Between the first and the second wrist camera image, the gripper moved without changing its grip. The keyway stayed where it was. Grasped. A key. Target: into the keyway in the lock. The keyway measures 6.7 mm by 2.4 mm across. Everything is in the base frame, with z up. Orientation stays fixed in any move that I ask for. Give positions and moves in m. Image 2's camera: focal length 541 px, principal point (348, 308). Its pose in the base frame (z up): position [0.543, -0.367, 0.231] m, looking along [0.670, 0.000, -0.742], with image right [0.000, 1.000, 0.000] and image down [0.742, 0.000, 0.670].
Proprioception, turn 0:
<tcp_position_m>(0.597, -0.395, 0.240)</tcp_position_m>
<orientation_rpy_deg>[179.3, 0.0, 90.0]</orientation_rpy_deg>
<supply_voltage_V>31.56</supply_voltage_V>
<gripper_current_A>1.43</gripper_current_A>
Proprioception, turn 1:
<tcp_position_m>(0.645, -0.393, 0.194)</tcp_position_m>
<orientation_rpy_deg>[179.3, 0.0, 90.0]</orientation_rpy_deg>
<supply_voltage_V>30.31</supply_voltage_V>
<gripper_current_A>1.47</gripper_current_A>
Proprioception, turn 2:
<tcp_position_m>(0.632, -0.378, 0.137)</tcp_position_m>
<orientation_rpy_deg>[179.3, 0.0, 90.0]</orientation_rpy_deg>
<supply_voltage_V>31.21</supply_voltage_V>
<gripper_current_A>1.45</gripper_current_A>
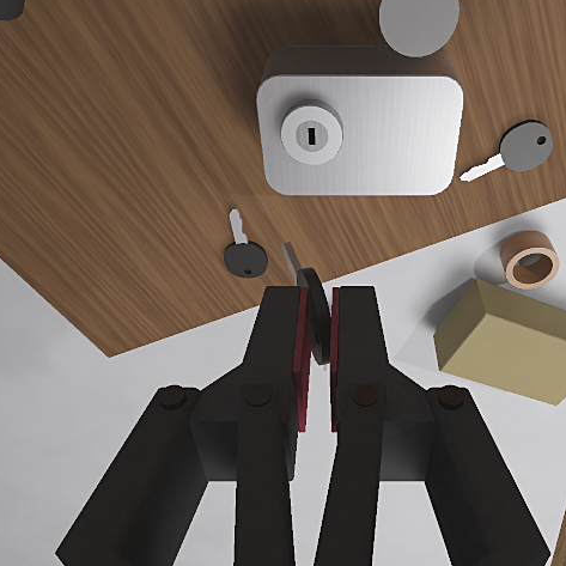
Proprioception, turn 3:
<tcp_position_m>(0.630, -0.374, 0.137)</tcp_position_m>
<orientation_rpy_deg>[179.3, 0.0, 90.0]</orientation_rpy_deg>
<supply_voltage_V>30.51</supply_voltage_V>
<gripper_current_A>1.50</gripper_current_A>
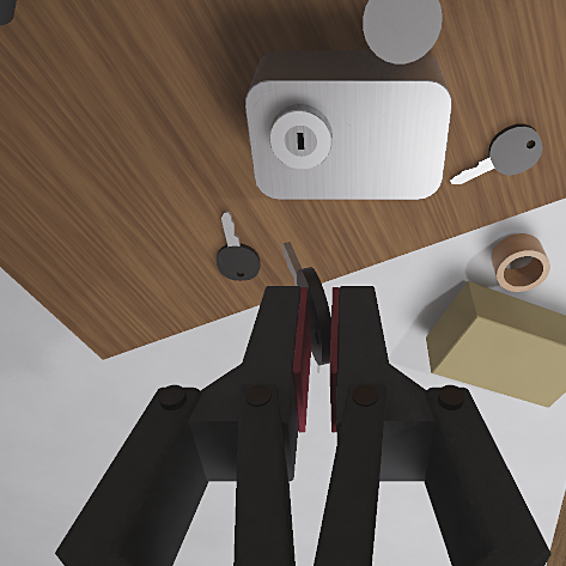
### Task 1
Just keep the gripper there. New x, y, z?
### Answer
(0.630, -0.374, 0.137)
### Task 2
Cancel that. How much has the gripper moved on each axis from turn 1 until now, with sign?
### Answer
(-0.015, 0.019, -0.057)
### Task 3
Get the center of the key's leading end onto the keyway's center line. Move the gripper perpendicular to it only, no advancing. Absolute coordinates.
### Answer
(0.630, -0.374, 0.137)
